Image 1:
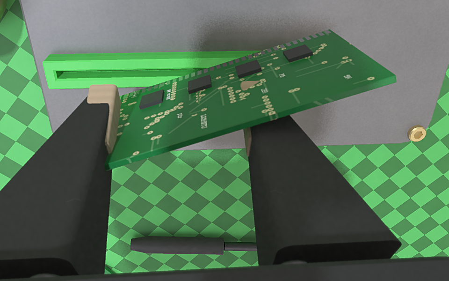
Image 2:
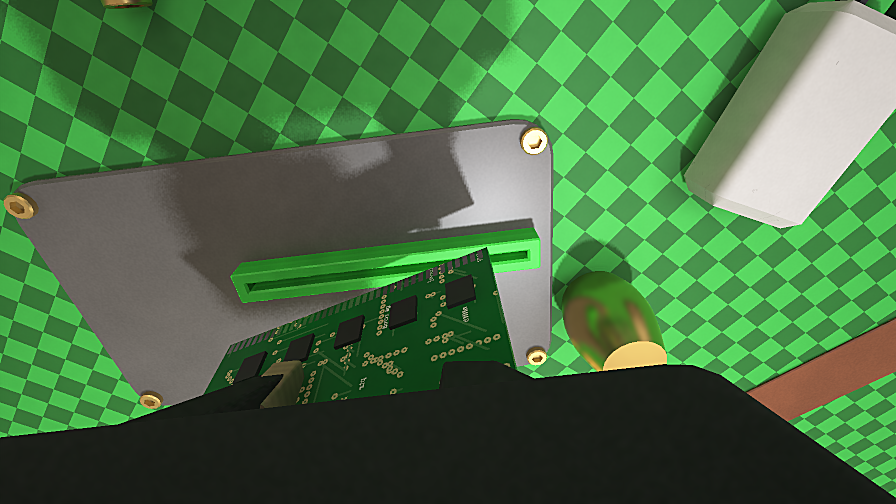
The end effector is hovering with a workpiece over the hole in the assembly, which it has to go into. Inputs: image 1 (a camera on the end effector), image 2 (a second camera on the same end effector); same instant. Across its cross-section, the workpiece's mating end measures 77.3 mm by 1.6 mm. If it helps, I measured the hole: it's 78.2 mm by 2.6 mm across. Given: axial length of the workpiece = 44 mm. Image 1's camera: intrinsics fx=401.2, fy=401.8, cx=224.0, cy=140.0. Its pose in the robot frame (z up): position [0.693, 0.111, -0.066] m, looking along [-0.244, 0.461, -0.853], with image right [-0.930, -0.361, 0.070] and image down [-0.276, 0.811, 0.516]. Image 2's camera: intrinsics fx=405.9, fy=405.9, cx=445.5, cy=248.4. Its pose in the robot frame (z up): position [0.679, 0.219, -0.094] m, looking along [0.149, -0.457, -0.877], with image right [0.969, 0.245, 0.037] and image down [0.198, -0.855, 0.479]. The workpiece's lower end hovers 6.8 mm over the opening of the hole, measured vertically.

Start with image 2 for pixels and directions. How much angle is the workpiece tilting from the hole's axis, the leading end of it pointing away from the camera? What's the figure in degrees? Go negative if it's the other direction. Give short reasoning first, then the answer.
Leading end at [351, 300]
20 mm back along its center line: [338, 358]
If it were straight, that would be at [336, 354]
The difference has a component of 4.2 px further from the camera
At about 3.33 px/mm, that's 4.2 / 3.33 = 1.3 mm
Its tail end leans asin(1.3 / 20) = 4° that way, so its leading end points nearer to the camera
Final answer: -4
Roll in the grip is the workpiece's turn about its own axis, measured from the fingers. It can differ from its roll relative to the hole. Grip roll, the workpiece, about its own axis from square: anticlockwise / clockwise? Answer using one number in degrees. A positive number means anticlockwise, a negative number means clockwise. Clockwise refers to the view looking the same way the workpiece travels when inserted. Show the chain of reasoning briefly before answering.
Across its leading end, its midline runs from [237, 344] to [481, 251]
Square in the fingers, that would run from [216, 316] to [490, 284]
So it's rolled about 17° anticlockwise
Final answer: +17
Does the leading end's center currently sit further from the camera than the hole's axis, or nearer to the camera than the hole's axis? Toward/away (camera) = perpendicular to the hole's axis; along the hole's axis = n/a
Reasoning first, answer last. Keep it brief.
Image 2: leading end at [351, 300], hole at [386, 272]
Image 1: leading end at [208, 70], hole at [178, 73]
Let g be the gap along the axis, d the offset away from image 2's camera, and s the offset to the right in image 2
s ≈ -7.4 mm
In image 2 it looks 9.0 mm out along the axis: 0.54 g + 0.84 d + 0.05 s = 9.0
In image 1 it looks -1.7 mm out along the axis: 0.37 g - 0.89 d - 0.25 s = -1.7
Solving: g = 6.8 mm, d = 6.8 mm
Final answer: further
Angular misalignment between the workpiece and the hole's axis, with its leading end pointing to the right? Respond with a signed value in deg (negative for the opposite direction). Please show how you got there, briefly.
Leading end at [351, 300]
20 mm back along its center line: [338, 358]
If it were straight, that would be at [336, 354]
The difference has a component of 2.1 px to the right
At about 4.57 px/mm, that's 2.1 / 4.57 = 0.5 mm
Its tail end leans asin(0.5 / 20) = 1° that way, so its leading end points to the left
Final answer: -1
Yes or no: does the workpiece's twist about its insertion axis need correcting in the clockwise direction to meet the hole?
Yes
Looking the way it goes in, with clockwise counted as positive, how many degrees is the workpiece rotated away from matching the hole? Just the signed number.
-17
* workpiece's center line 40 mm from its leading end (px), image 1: [215, 125]
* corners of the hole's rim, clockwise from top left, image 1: [57, 71], [295, 67], [294, 74], [59, 79]
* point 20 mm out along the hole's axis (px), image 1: [177, 99]
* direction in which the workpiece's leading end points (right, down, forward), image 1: [-0.07, -0.46, 0.89]
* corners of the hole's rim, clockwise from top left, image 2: [248, 284], [525, 251], [525, 259], [252, 292]
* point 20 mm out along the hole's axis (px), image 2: [378, 317]
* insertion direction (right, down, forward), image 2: [-0.04, -0.48, 0.88]
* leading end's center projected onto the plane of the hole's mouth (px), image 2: [355, 286]
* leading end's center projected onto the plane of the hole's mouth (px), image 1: [207, 62]
